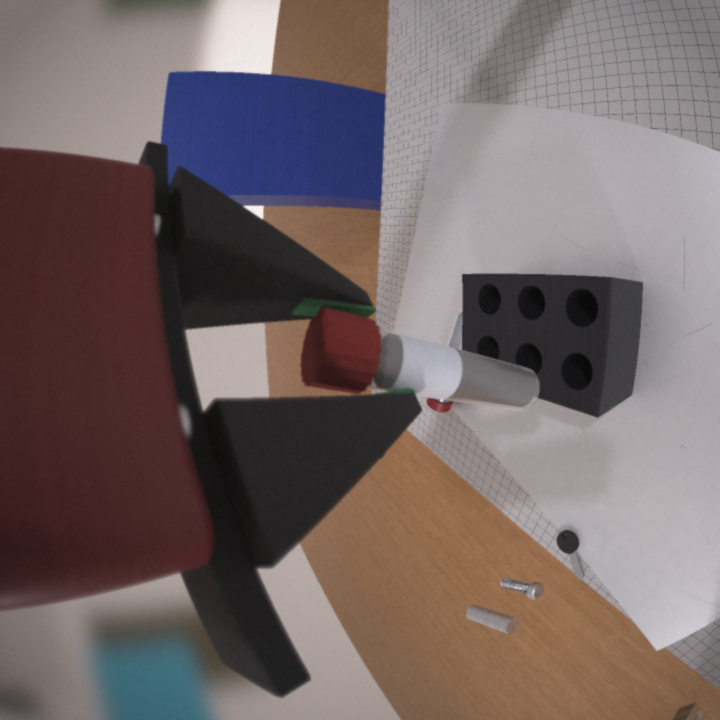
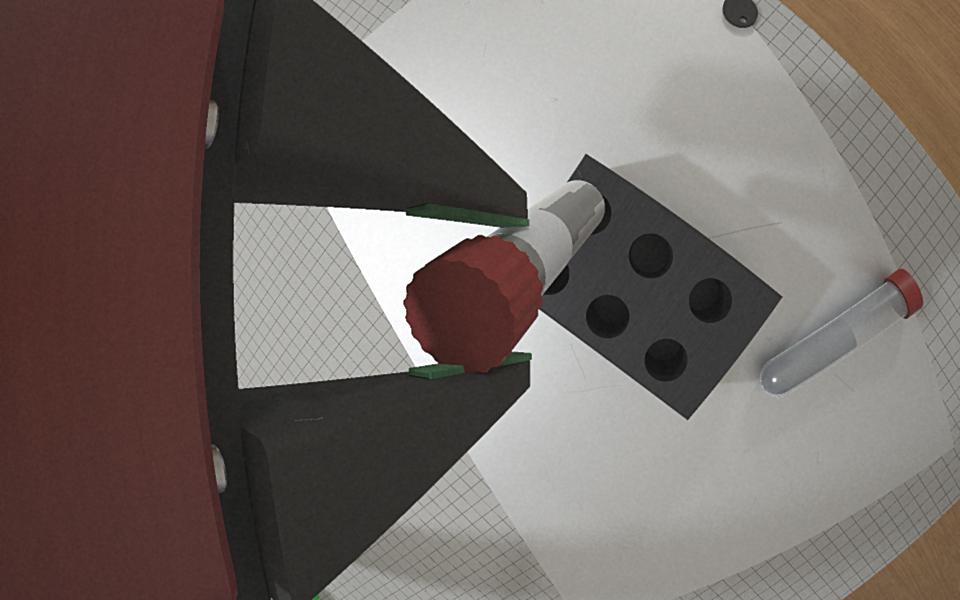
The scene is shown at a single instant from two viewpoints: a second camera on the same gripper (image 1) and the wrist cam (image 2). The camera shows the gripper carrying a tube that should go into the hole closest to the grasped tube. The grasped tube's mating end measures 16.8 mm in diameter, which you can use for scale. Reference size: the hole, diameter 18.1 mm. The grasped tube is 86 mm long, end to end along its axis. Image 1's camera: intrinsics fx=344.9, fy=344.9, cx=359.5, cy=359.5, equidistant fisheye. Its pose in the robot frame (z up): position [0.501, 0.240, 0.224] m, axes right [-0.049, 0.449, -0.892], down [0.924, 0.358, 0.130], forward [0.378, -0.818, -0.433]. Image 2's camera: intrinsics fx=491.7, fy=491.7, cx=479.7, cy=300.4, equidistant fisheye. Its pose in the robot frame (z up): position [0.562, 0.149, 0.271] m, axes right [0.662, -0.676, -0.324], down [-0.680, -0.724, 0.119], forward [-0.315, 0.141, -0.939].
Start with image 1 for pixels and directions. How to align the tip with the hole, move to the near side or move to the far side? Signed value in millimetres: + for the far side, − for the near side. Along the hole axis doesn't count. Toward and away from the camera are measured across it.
-1.5

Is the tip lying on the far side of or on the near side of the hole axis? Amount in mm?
1.5 mm to the far side

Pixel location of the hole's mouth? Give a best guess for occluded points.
[576, 371]

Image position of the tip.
[523, 389]

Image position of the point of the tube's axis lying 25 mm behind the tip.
[481, 380]

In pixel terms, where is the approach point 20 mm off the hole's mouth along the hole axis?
[556, 378]

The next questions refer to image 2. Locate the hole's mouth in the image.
[589, 212]

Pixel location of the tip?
[579, 205]

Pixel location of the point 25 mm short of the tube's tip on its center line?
[558, 225]

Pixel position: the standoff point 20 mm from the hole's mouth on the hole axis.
[583, 209]

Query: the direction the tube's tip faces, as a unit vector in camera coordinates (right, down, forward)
[0.41, -0.39, 0.82]

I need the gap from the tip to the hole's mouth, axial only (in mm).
42.8

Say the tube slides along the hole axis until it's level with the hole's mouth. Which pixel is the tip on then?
[593, 213]

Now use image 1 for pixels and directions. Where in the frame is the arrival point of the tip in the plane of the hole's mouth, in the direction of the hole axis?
[574, 372]

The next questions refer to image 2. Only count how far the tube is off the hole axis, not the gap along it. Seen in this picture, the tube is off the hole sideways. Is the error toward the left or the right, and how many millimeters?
Toward the right, 1.5 mm

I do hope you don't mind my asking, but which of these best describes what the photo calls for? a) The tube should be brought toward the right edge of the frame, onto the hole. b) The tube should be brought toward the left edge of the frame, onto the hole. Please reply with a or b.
b
